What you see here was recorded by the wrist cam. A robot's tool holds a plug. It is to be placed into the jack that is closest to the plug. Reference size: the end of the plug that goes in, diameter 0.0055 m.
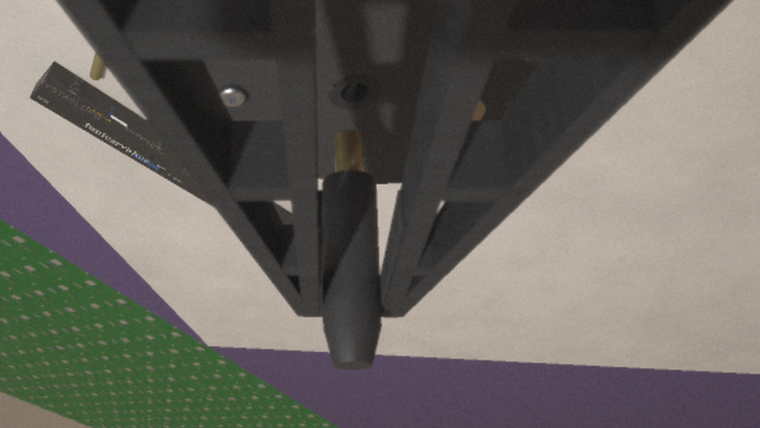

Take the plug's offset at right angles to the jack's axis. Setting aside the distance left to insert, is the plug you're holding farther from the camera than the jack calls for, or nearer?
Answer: Farther

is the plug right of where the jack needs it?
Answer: no

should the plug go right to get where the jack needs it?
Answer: yes

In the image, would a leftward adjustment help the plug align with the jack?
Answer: No

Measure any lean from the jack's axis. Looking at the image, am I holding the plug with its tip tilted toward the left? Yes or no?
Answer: No

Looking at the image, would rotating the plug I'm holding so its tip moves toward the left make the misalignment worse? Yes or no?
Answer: No

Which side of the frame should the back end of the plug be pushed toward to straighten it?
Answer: Right
